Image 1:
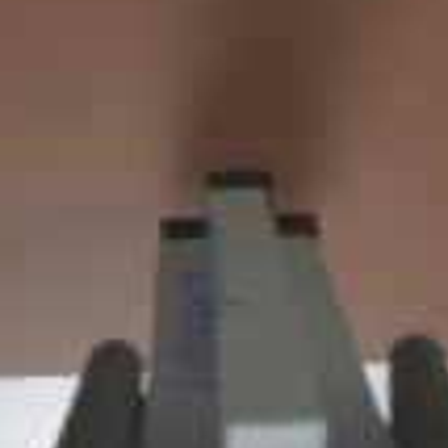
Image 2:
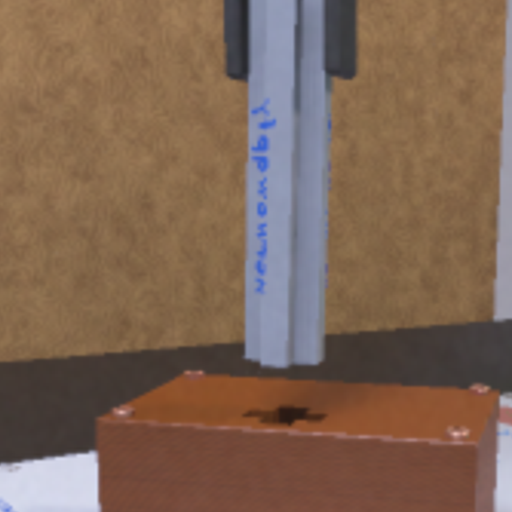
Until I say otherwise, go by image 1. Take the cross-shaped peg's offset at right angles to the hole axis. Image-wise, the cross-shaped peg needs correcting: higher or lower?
Lower
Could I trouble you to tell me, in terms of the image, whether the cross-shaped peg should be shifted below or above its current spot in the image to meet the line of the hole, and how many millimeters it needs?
Below, 0.9 mm
